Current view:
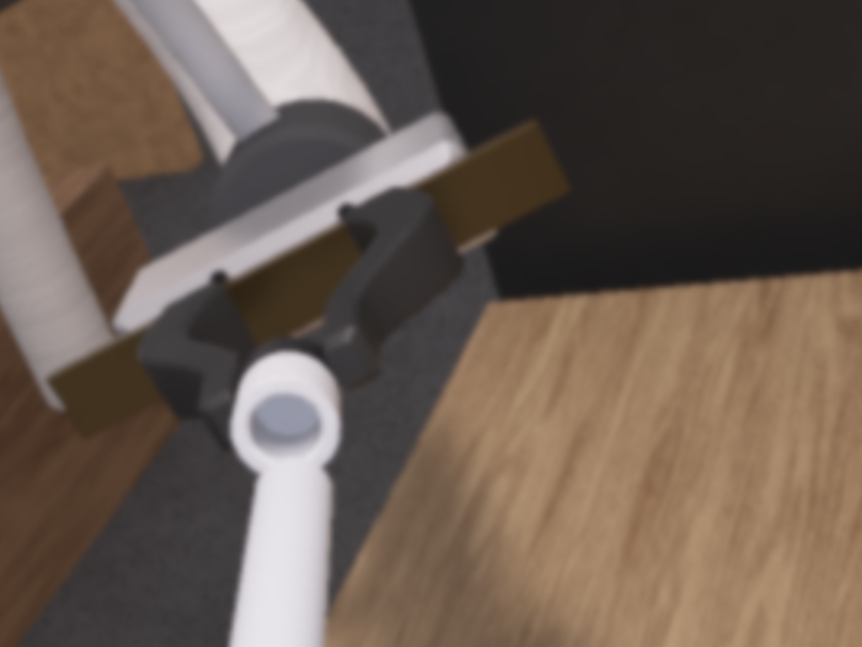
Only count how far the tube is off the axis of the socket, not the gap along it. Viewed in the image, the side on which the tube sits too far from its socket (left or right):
Right
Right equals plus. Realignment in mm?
-3 mm
